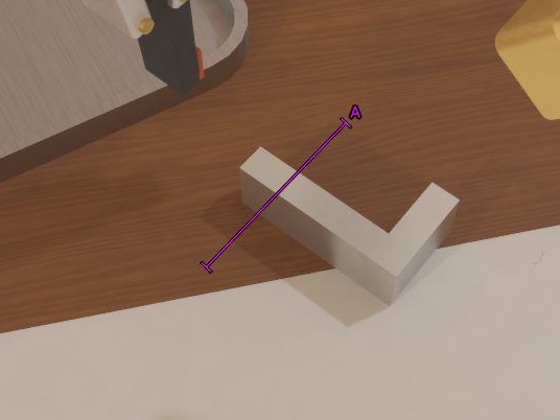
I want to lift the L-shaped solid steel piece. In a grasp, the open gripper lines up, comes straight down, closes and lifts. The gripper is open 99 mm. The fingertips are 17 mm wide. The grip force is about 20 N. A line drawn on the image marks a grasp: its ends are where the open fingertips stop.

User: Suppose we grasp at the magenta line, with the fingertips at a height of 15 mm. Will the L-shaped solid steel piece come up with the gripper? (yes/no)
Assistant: yes
